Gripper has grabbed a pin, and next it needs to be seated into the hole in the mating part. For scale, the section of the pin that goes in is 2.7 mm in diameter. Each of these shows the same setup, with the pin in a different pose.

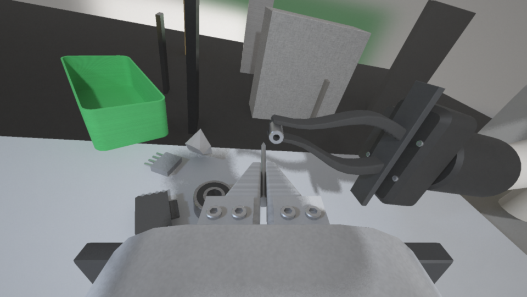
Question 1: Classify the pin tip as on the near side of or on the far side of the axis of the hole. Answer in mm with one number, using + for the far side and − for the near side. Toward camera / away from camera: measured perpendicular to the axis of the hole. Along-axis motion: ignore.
-0.4
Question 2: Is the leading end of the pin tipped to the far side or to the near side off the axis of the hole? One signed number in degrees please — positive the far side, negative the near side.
-3
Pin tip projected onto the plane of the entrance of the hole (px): (263, 137)

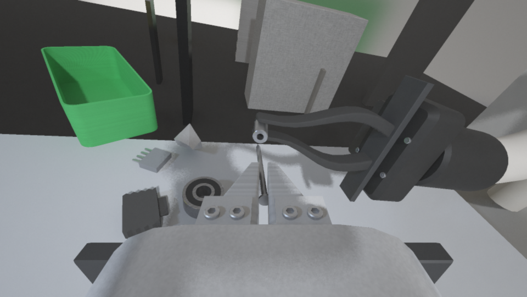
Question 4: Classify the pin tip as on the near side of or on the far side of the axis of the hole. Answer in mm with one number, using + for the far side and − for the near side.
3.1
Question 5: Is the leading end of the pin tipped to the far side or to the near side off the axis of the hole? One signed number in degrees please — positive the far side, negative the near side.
3
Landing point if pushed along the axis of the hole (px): (258, 140)

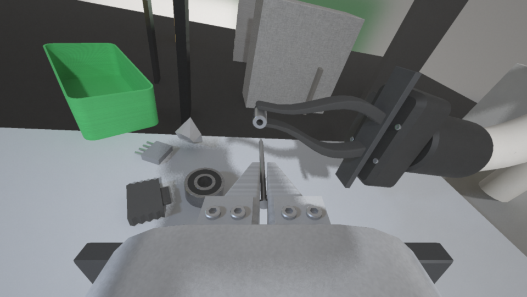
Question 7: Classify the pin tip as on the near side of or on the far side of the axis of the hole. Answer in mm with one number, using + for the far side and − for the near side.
3.1
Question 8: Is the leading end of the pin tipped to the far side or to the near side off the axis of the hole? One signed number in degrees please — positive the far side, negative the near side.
-5
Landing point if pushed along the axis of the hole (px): (261, 126)

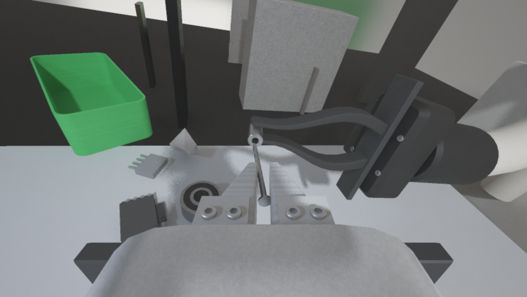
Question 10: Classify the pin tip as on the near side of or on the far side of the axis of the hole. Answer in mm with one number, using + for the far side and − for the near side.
-0.9
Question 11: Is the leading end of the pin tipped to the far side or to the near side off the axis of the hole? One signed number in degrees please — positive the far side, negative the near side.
0
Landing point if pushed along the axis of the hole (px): (254, 139)

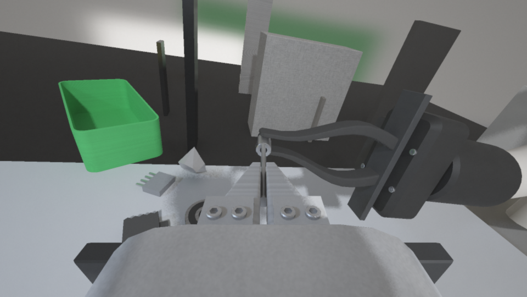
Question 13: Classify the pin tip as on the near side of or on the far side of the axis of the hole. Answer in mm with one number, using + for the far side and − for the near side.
-5.8
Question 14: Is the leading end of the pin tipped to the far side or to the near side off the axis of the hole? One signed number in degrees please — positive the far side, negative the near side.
-8
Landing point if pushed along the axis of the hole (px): (263, 142)

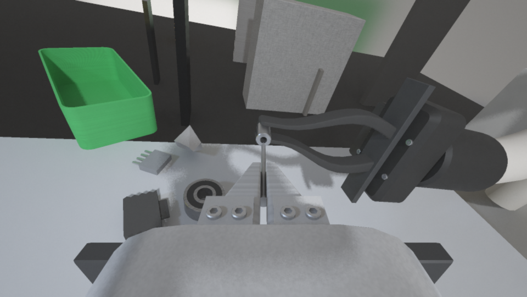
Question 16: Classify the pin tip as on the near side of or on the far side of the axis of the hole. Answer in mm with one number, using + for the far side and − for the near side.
0.0
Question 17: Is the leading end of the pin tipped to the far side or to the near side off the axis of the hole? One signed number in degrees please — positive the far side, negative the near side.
0
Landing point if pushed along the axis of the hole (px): (263, 140)

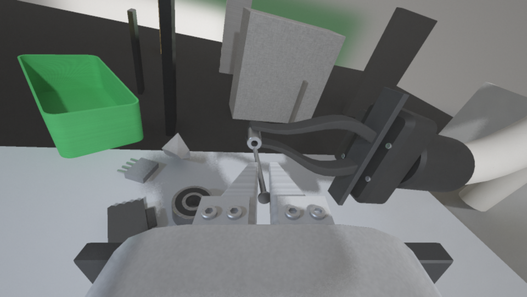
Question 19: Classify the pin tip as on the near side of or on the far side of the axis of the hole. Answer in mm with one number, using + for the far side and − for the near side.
-1.3
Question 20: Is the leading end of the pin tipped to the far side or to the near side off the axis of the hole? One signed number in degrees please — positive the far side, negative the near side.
3
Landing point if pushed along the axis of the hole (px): (254, 141)

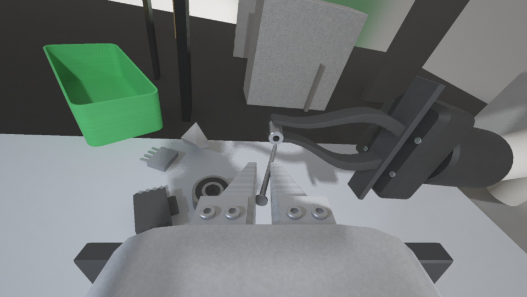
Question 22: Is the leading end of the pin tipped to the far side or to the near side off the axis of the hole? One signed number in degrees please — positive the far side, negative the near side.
3
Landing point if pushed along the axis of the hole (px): (275, 138)
